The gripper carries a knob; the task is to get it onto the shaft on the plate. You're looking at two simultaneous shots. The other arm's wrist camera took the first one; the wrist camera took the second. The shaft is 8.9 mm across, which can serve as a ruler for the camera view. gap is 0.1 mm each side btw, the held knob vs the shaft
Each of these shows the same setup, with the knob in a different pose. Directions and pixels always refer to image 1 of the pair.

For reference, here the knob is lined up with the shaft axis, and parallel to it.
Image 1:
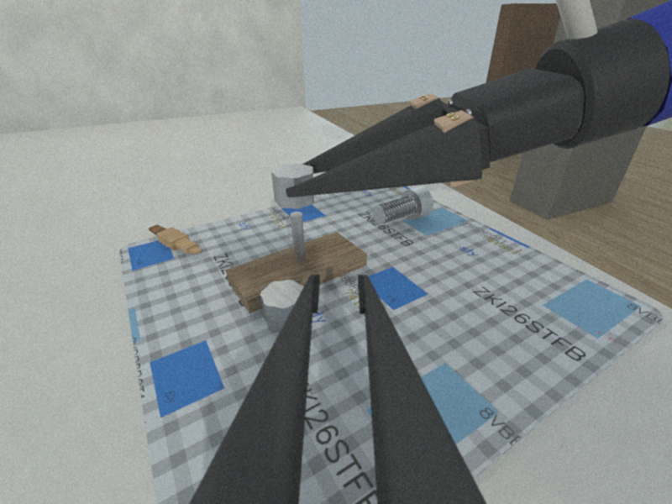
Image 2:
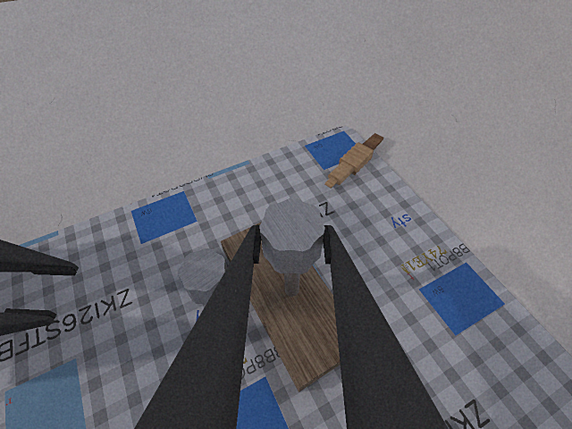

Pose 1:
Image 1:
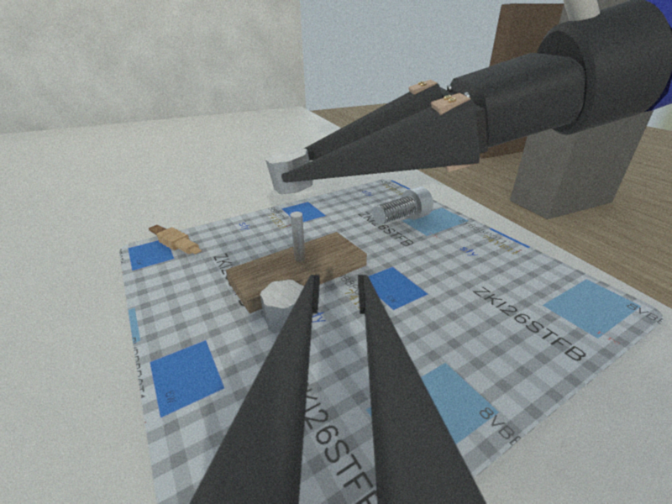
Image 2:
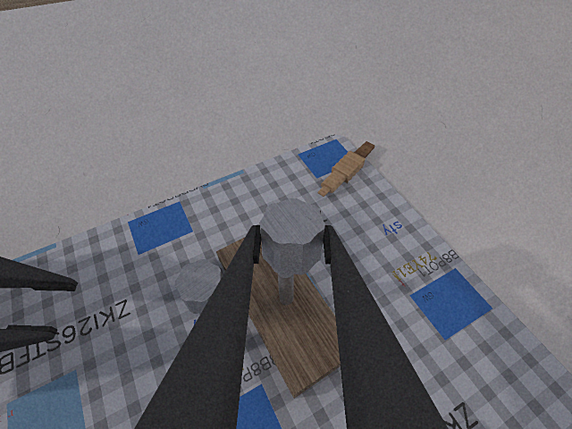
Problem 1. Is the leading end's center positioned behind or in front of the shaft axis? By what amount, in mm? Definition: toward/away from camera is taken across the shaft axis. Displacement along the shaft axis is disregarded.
Behind, 3 mm
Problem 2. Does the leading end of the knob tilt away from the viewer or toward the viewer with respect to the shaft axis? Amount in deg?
Toward, 2°
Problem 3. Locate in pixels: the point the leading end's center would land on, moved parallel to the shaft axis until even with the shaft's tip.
(296, 212)
